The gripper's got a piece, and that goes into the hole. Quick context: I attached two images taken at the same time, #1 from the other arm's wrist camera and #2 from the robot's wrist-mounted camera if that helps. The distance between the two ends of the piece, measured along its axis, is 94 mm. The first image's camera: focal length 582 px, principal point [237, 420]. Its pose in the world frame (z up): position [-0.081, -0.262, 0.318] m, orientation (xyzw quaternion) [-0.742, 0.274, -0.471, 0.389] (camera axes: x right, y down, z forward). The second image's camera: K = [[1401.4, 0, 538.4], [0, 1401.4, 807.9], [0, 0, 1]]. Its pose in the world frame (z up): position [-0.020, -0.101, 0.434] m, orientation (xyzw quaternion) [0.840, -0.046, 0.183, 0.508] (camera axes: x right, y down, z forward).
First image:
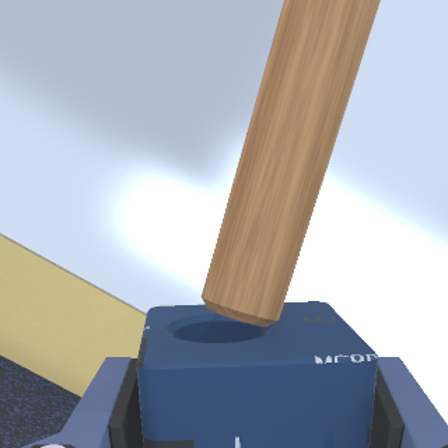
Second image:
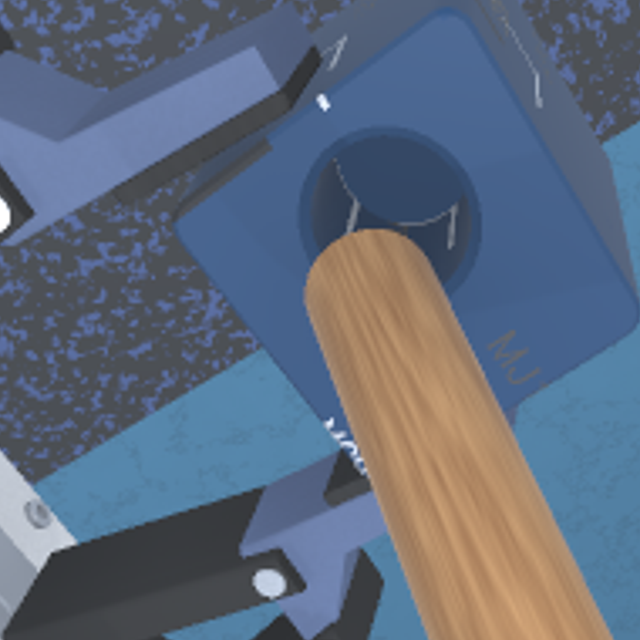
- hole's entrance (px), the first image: [219, 327]
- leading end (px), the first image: [237, 317]
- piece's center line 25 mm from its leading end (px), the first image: [277, 181]
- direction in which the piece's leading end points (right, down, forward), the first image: [-0.29, 0.92, 0.25]
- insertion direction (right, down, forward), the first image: [0.01, 0.91, 0.42]
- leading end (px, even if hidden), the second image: [367, 284]
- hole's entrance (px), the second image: [390, 224]
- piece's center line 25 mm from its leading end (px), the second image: [419, 406]
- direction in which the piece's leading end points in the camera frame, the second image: [-0.30, -0.74, 0.60]
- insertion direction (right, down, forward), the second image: [-0.02, -0.63, 0.77]
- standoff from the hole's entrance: 3.4 mm
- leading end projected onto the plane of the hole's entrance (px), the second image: [369, 274]
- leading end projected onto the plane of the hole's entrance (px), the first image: [237, 334]

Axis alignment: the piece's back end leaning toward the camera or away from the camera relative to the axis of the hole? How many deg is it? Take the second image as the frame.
7 degrees away

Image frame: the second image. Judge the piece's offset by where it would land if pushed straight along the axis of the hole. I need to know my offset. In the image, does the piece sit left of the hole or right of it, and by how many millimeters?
Left of it, 1.2 mm

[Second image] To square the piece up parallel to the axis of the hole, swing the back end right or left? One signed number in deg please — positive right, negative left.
-19

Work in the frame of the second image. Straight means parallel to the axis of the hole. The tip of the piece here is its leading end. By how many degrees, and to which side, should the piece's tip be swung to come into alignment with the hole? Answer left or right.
19 degrees, right

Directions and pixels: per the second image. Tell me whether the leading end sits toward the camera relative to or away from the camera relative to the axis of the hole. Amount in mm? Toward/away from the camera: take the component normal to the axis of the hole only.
6.3 mm away

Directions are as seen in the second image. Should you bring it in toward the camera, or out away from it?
In toward the camera
